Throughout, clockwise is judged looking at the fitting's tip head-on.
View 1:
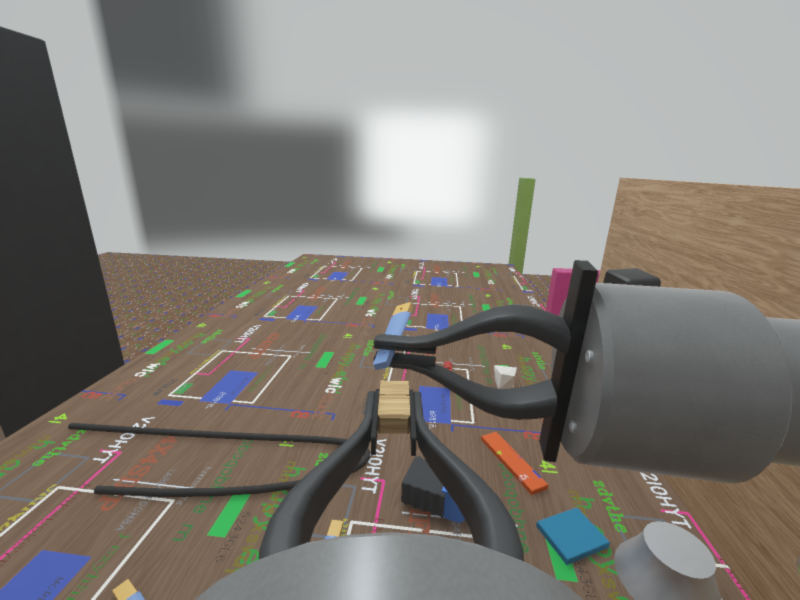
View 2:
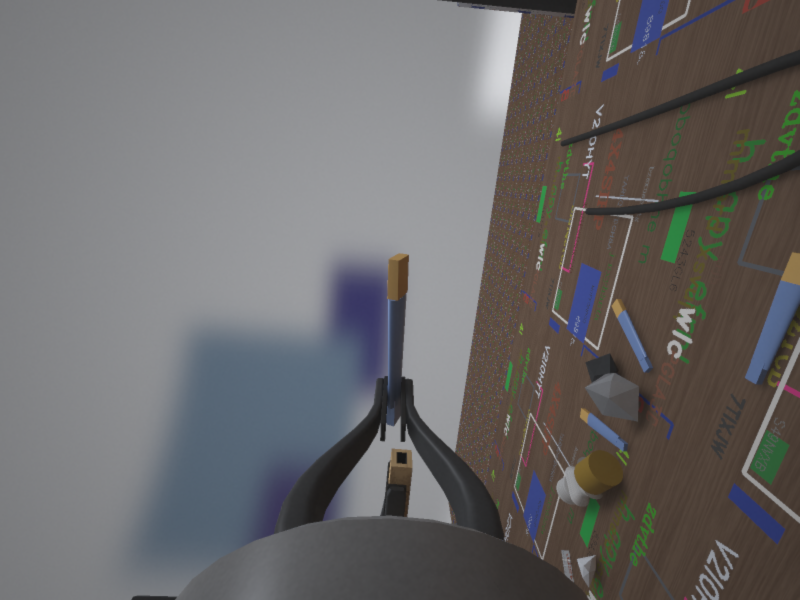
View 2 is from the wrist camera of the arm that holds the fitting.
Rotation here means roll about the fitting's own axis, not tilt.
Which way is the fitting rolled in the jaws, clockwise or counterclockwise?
Counterclockwise
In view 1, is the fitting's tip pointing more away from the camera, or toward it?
Toward
